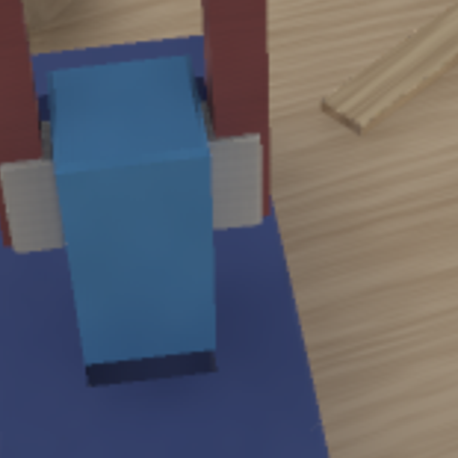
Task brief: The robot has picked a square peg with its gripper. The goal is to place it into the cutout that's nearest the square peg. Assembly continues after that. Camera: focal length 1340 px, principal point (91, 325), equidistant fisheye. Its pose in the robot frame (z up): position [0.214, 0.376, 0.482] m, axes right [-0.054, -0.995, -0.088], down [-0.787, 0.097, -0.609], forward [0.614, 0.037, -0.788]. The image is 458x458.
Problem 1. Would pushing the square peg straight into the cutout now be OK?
Yes. It's lined up and straight, so slide it straight in.
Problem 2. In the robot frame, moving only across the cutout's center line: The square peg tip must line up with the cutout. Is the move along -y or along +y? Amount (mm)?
0 mm
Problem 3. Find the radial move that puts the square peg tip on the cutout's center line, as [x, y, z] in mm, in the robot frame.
[0.1, 0.0, 0.0]
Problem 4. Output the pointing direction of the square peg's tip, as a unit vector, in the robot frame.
[0.00, 0.00, -1.00]
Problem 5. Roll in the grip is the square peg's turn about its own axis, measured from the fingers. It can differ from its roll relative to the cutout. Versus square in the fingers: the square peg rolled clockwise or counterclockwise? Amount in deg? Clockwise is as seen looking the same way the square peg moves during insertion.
0.0°
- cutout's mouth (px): (145, 328)
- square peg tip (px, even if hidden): (143, 309)
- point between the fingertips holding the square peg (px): (135, 217)
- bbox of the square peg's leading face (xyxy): [81, 258, 209, 362]
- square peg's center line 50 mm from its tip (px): (128, 141)
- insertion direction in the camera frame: [0.09, 0.61, 0.79]
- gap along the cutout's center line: 7 mm
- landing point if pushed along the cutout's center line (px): (145, 328)
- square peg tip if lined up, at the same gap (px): (143, 308)
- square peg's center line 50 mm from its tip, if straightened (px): (128, 141)
